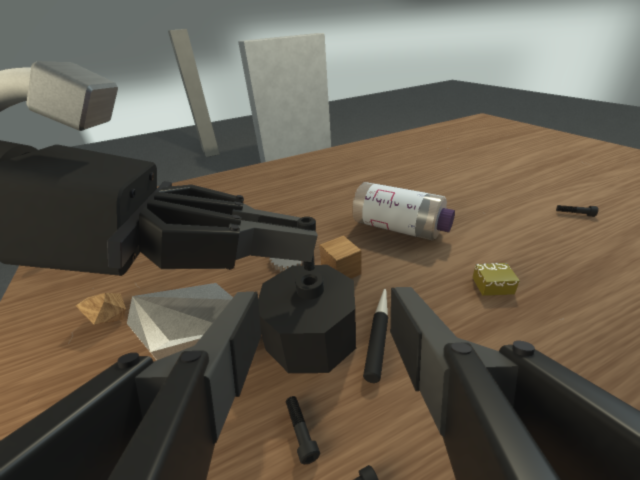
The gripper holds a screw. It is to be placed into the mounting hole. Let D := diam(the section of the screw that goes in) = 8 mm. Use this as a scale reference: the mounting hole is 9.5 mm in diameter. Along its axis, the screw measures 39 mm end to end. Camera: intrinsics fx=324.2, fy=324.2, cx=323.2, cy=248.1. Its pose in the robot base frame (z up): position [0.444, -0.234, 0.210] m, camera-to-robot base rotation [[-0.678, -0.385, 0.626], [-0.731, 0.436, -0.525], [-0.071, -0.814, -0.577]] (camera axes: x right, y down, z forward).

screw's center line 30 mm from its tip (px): x=307, y=231
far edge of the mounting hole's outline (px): x=308, y=275

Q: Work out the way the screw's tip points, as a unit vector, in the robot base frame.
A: [-0.01, 0.06, -1.00]

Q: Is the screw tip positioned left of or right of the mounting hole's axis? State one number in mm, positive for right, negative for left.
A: 1
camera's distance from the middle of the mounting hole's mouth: 24.1 cm

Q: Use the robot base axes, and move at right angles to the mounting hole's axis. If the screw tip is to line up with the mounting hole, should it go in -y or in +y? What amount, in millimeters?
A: +y, 1 mm
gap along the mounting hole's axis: 11 mm
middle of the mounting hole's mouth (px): x=309, y=279
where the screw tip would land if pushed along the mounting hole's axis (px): x=310, y=279
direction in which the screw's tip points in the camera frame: [0.03, 0.84, 0.54]

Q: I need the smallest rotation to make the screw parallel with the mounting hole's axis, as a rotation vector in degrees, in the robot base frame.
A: [-4, 0, 0]

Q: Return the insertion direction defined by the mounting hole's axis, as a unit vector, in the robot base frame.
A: [0.00, 0.00, -1.00]

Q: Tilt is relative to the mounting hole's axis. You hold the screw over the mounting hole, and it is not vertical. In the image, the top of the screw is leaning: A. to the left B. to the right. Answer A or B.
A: B

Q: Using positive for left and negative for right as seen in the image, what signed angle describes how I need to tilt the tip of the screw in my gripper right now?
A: -3°
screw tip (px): x=309, y=267
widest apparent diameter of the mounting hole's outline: 13 px
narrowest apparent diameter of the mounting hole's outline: 8 px
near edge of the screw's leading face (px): x=309, y=271
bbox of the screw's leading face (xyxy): [304, 264, 314, 271]
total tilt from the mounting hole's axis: 4°
